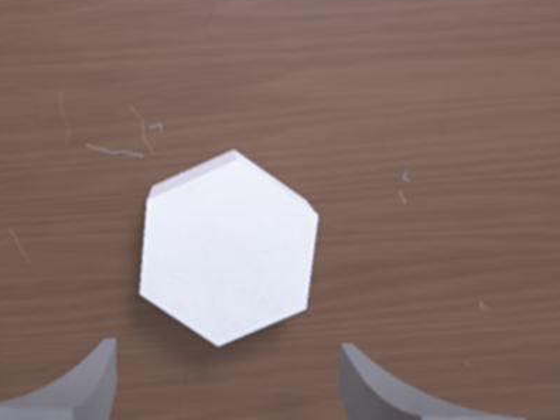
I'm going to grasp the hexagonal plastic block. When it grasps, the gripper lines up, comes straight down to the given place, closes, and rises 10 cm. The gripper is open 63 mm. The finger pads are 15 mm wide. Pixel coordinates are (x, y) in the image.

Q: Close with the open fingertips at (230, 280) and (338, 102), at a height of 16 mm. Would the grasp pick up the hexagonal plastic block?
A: No
